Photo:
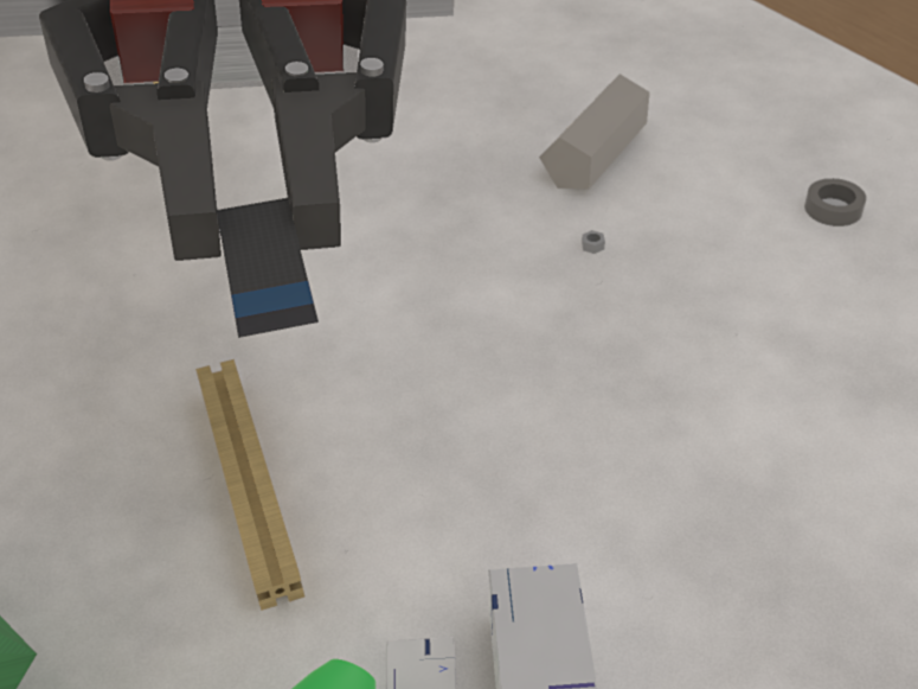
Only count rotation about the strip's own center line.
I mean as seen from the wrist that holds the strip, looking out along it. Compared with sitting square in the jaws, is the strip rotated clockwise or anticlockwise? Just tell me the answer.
clockwise
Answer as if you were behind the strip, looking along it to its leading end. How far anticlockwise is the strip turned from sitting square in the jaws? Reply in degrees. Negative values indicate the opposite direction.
-5
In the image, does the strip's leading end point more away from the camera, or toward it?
toward
